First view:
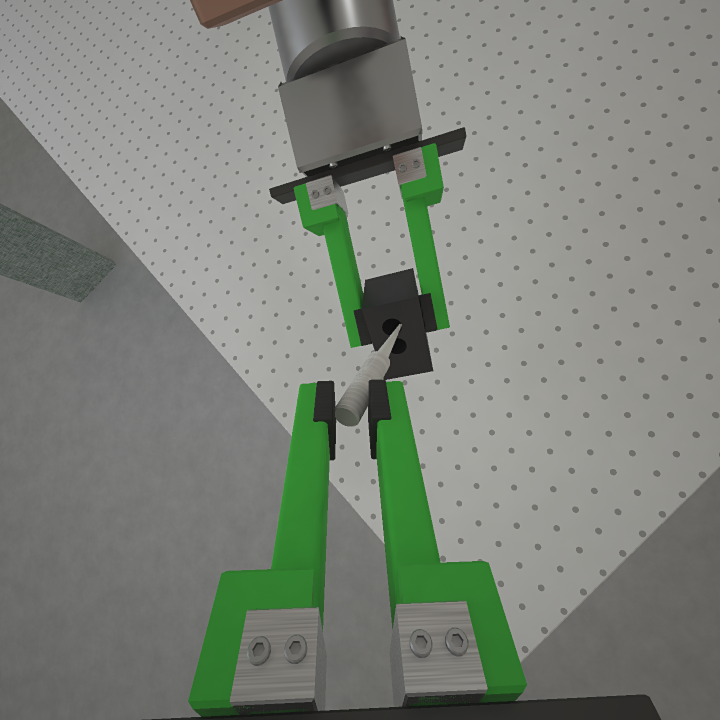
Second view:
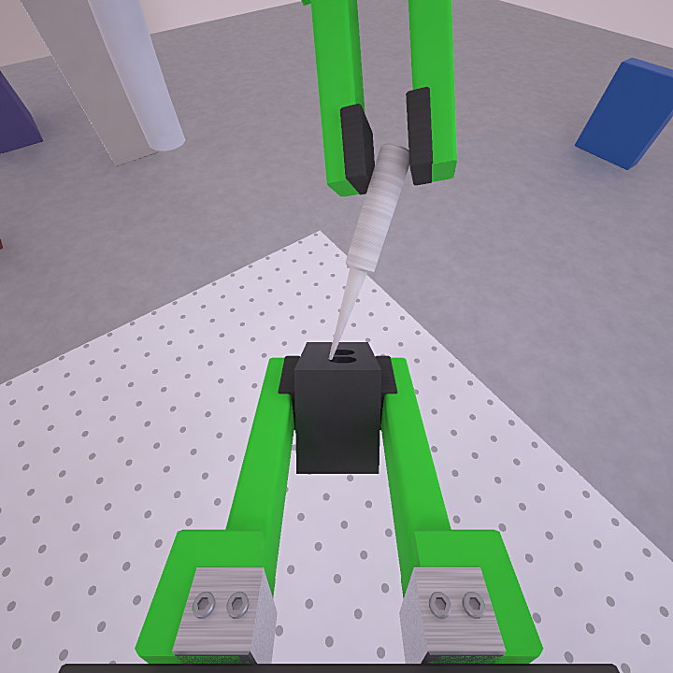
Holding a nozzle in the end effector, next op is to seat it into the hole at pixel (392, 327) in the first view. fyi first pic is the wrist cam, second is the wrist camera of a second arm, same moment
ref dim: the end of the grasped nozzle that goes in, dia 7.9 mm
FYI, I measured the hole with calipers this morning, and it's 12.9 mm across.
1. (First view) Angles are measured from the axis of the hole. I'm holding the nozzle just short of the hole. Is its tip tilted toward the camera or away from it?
Away from the camera.

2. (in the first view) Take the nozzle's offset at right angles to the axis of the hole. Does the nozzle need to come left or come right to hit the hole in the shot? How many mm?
Left, 5.5 mm

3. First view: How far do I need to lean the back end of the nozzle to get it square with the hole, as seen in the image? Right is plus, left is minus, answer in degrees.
18°

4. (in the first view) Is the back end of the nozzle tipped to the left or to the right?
left

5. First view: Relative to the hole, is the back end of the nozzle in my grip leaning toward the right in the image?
No

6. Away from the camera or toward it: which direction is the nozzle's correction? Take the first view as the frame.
Away from the camera.

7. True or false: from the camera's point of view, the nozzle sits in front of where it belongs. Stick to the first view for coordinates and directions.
True
